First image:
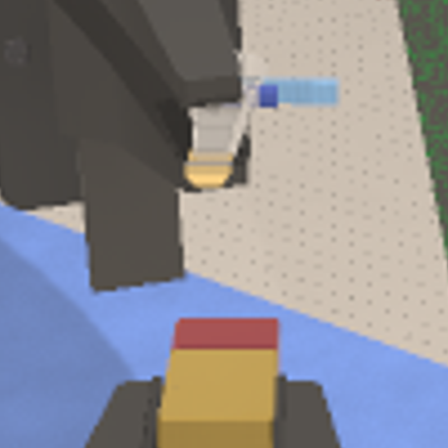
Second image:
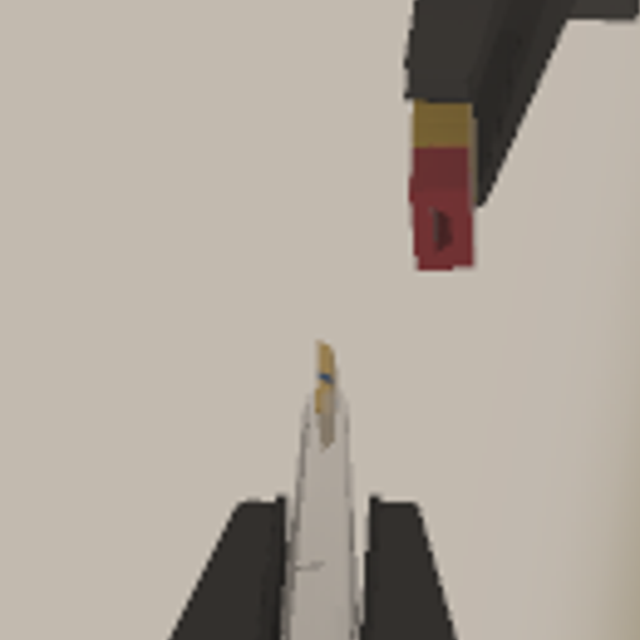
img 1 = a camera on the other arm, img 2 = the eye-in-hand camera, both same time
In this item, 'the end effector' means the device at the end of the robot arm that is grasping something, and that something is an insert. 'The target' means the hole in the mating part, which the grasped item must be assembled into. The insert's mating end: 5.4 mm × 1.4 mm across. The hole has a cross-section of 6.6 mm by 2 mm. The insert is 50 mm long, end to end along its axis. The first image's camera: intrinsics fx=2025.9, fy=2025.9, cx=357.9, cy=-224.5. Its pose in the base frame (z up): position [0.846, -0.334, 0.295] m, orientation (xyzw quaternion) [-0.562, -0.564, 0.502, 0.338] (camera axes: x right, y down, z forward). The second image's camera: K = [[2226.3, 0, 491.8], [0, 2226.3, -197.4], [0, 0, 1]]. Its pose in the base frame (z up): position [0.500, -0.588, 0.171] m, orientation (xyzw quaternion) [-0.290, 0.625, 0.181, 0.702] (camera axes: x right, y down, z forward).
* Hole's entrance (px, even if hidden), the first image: (227, 347)
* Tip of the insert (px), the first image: (207, 179)
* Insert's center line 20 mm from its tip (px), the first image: (215, 134)
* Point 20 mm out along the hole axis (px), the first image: (236, 278)
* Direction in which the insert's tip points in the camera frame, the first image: [0.02, 0.09, -1.00]
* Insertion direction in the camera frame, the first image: [0.02, 0.13, -0.99]
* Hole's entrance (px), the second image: (442, 230)
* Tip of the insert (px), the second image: (328, 359)
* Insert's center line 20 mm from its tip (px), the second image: (324, 511)
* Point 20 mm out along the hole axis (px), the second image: (440, 358)
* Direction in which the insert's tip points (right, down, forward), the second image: [-0.05, -0.48, 0.88]
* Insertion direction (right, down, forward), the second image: [-0.01, -0.48, 0.87]
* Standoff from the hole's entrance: 23 mm
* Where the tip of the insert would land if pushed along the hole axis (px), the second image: (340, 210)
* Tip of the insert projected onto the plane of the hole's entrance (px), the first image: (194, 250)

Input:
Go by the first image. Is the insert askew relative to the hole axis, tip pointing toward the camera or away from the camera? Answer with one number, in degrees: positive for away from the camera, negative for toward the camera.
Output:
-2

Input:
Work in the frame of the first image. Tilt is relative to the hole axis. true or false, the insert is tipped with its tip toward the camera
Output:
true

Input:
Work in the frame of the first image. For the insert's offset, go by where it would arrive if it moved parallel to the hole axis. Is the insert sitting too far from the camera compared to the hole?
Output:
No

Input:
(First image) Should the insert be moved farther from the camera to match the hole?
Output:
Yes

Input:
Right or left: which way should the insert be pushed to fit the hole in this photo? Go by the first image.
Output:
It should be pushed to the right.

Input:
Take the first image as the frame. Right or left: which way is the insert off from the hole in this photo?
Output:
It's off to the left.

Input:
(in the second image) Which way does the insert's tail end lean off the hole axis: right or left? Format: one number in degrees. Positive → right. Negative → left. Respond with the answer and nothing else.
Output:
2

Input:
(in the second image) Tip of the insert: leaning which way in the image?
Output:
Left

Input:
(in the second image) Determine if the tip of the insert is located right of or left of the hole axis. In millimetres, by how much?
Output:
11 mm left

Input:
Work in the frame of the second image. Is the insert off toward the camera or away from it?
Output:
toward

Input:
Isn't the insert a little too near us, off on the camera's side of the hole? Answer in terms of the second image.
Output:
Yes
